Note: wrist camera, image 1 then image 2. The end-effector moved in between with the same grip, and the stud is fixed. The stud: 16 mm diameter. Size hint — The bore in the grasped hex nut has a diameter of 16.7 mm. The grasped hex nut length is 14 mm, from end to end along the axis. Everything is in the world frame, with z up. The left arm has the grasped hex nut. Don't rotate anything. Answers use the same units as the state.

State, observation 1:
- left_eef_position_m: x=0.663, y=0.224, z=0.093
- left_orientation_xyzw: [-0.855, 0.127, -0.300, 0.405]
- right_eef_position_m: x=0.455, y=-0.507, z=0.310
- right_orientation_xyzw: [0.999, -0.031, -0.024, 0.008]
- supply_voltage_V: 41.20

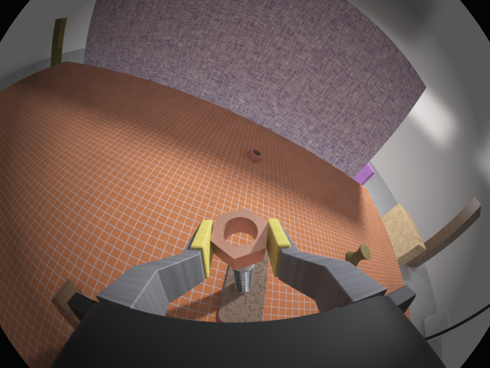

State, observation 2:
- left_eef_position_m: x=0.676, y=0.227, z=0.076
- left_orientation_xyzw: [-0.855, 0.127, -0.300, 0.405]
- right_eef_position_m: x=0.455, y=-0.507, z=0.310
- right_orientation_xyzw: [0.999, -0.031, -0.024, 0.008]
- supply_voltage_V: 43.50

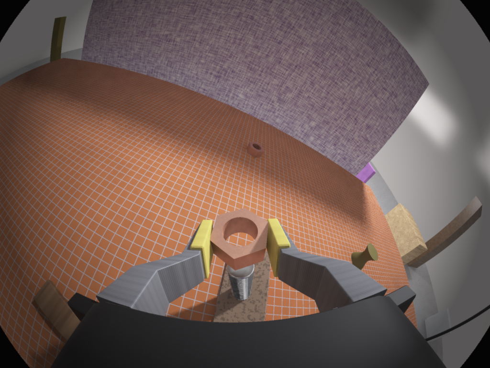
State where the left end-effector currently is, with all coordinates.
x=0.676, y=0.227, z=0.076

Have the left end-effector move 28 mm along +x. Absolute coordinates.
x=0.704, y=0.227, z=0.076
